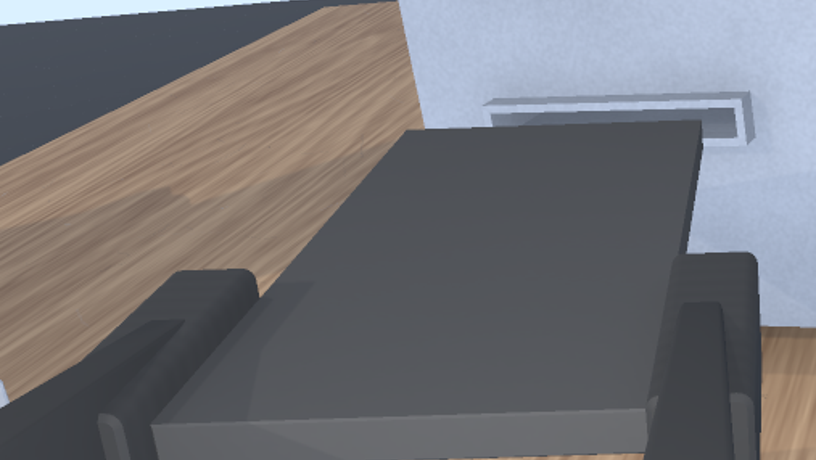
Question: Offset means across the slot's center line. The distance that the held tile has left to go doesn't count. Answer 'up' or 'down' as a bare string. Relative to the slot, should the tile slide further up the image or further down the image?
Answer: down
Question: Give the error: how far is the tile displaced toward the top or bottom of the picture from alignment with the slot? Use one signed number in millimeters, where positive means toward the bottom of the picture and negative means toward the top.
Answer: -5.5 mm
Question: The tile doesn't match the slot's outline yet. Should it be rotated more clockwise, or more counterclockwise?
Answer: It should be rotated more counterclockwise.
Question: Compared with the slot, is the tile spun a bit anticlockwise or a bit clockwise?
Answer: clockwise
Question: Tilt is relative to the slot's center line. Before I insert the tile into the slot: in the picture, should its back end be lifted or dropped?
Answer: Dropped
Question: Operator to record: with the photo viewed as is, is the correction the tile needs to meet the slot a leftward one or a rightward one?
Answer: Leftward
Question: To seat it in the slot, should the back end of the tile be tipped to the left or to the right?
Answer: left
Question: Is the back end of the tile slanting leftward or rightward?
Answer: It slants rightward.
